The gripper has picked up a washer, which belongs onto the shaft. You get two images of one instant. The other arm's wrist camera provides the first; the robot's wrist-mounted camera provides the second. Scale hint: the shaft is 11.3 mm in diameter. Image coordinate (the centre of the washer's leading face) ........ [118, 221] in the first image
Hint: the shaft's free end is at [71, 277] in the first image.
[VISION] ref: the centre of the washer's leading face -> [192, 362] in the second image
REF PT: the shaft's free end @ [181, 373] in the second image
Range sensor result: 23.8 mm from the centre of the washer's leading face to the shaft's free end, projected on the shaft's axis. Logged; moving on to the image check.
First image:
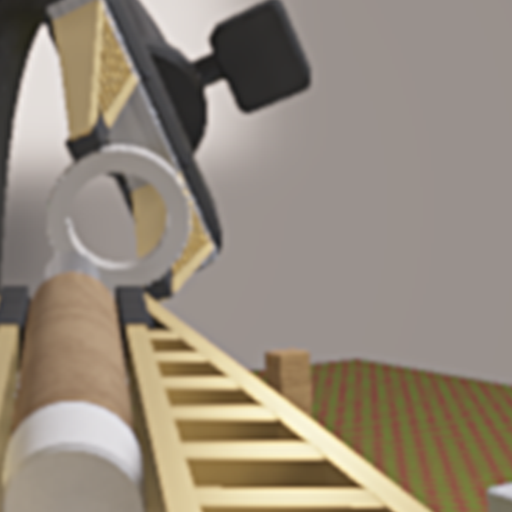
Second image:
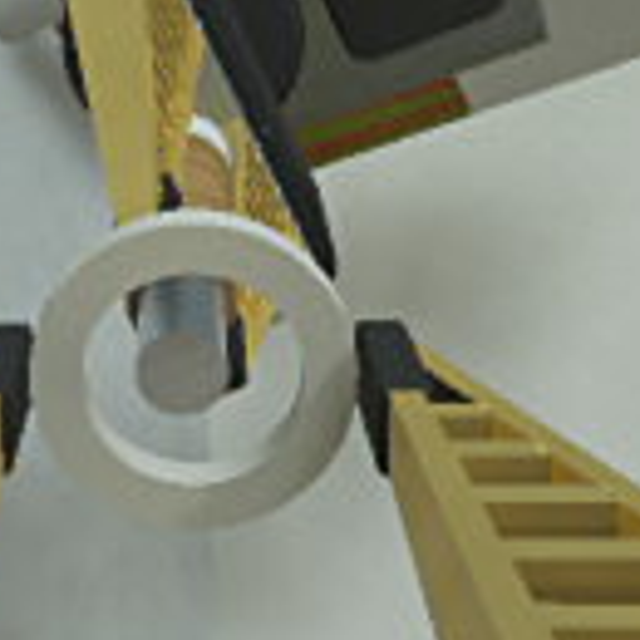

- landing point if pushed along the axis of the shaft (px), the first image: [124, 246]
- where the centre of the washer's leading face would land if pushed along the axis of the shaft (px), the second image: [192, 277]
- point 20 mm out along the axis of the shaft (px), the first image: [71, 252]
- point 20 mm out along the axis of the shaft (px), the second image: [181, 452]
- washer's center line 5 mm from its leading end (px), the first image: [118, 216]
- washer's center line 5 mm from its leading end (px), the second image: [193, 380]
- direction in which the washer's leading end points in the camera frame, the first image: [-0.07, 0.22, -0.97]
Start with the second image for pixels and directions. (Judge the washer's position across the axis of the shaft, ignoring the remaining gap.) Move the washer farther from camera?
Yes
